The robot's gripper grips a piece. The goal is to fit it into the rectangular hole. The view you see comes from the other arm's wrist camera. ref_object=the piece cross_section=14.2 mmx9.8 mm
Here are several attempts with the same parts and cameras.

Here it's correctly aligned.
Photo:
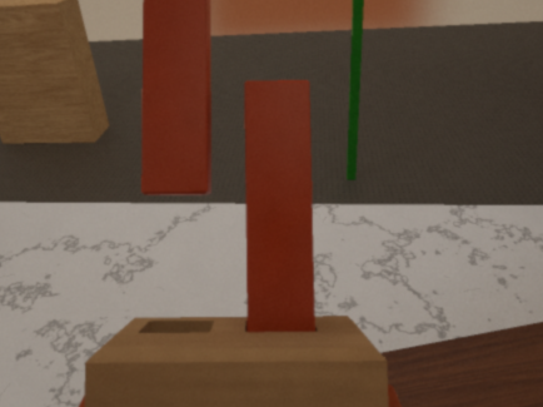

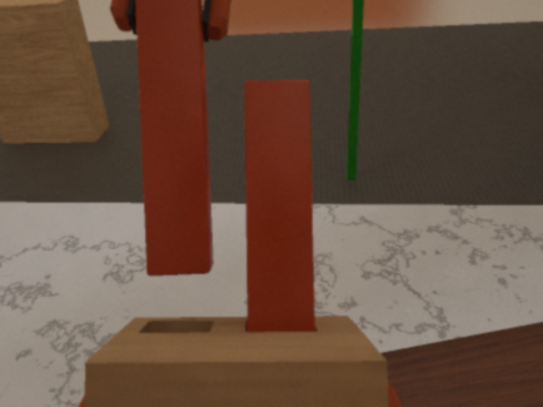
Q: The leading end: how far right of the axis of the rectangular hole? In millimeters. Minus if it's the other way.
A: 0.8
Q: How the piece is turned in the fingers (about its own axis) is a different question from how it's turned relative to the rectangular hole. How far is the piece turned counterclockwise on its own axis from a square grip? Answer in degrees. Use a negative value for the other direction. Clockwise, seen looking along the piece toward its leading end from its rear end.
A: -0.9
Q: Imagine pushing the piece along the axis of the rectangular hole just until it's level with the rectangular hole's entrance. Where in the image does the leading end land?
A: (181, 320)

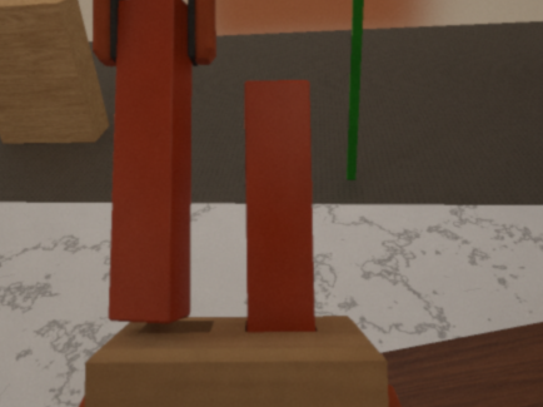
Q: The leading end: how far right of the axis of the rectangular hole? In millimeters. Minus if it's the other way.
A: -5.9
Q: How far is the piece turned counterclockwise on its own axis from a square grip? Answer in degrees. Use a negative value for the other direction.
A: -17.6
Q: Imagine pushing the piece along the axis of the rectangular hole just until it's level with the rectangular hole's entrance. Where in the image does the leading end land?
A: (150, 332)

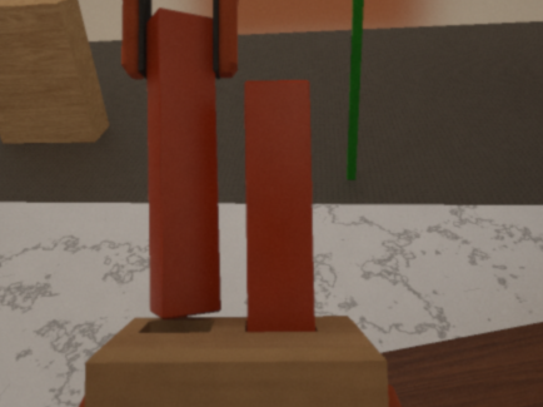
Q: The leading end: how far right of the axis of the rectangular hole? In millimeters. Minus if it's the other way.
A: 1.7
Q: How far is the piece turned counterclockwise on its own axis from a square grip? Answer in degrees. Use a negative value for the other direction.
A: 29.6
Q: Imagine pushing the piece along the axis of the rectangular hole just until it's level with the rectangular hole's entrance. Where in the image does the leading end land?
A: (185, 319)

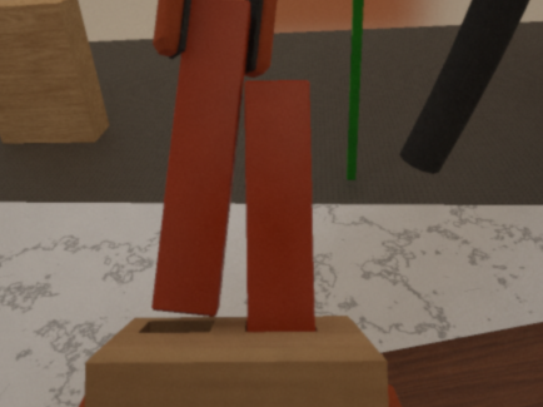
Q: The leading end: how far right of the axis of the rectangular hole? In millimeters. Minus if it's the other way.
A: 1.9
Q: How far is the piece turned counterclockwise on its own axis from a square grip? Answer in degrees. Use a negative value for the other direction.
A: -29.0
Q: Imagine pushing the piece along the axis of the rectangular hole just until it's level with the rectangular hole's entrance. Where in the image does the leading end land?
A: (186, 323)

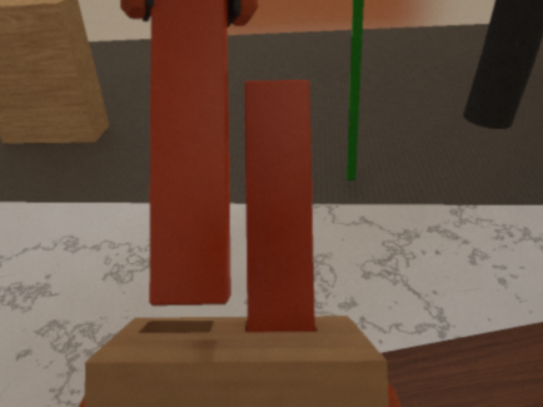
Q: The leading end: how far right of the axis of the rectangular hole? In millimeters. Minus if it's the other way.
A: 2.9
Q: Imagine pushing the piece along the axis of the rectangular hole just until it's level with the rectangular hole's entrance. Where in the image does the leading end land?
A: (192, 346)

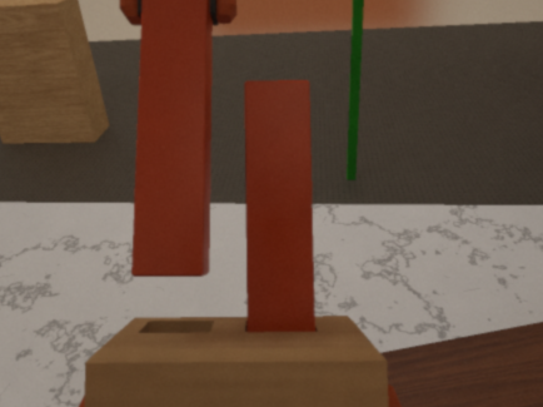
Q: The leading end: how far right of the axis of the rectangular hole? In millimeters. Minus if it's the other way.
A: -1.2
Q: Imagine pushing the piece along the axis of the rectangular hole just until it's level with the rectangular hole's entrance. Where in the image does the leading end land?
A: (171, 335)

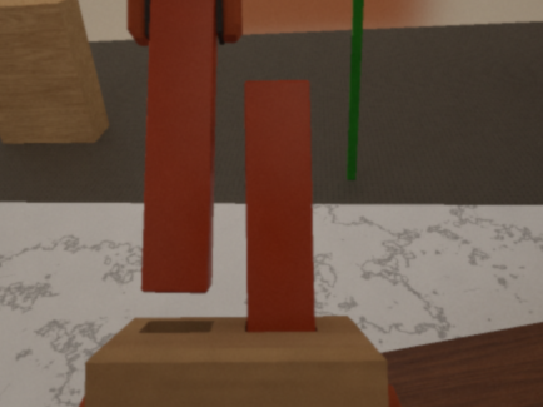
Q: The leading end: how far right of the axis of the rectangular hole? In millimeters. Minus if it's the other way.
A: 0.0
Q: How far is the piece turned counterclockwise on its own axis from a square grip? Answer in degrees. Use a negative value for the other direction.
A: 0.0
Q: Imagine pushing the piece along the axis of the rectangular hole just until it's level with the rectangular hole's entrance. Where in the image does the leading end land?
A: (177, 326)
